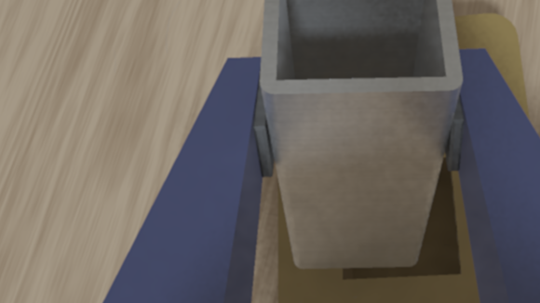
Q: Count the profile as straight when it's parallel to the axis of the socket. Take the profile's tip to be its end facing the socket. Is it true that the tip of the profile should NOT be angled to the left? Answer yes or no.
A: yes
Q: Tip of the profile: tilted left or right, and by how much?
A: Left by 8°
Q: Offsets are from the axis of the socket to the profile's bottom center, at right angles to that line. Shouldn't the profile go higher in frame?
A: No
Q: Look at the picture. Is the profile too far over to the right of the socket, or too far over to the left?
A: left
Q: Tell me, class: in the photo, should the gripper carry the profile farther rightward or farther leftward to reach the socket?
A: It should carry it farther rightward.
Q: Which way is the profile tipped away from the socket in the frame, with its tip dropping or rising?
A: dropping
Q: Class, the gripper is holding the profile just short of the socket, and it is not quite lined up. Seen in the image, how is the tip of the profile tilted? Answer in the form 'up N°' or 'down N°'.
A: down 13°
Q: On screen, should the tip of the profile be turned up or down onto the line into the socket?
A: up
